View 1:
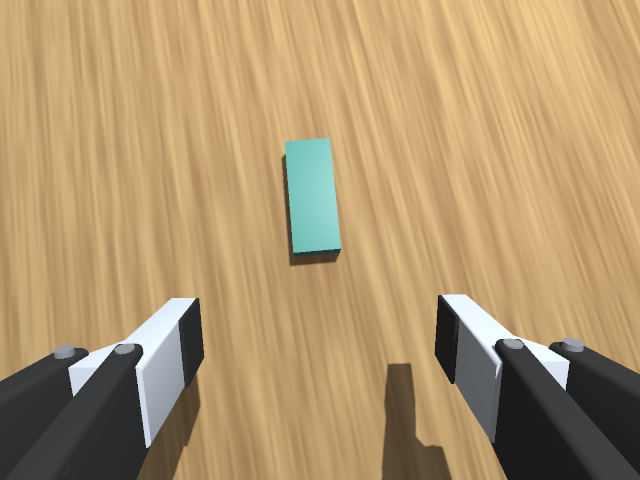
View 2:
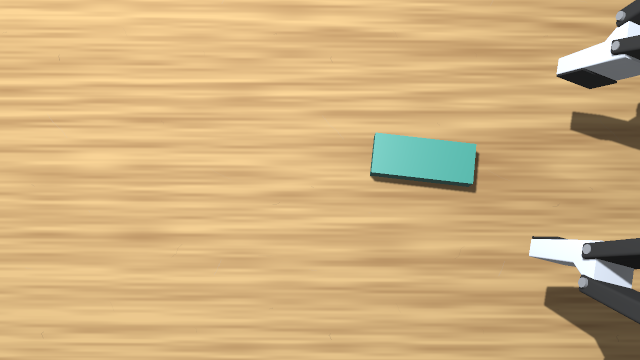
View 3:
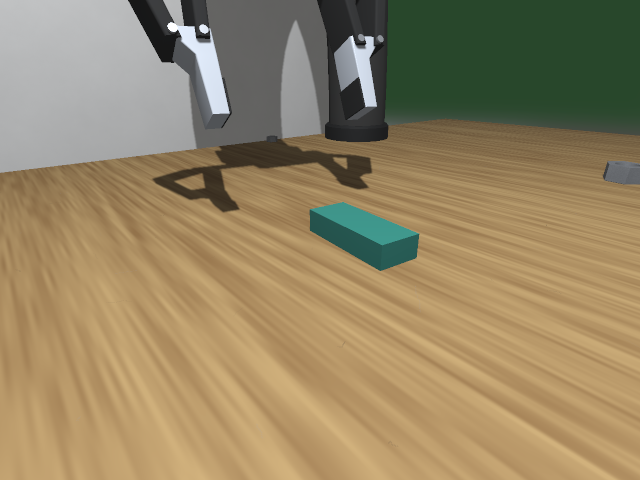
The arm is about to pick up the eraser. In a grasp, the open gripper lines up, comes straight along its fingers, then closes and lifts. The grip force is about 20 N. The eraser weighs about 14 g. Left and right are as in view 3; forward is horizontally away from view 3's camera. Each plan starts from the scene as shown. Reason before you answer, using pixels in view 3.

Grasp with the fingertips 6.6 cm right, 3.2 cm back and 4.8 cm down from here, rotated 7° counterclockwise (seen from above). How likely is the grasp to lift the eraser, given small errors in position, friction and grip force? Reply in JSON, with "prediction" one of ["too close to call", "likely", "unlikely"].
Open fingertips: (355, 227) and (455, 198)
Their height above the table: 1.0 cm
Way in: a finger hits the eraser at (326, 219).
Answer: {"prediction": "unlikely"}

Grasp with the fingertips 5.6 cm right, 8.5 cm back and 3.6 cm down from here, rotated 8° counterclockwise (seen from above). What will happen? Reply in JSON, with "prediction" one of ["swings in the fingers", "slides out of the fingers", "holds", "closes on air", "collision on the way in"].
Open fingertips: (343, 250) and (472, 205)
Their height above the table: 2.2 cm
Way in: clear.
Between the pads: nothing. They close 0.5 cm short of it.
Answer: {"prediction": "closes on air"}

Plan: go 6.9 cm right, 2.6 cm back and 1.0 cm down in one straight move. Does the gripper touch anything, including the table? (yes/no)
Path of the gripper's tip: (296, 117) to (421, 140)
Height above the table: 5.8 cm to 4.8 cm
Nothing is in the way.
Answer: no
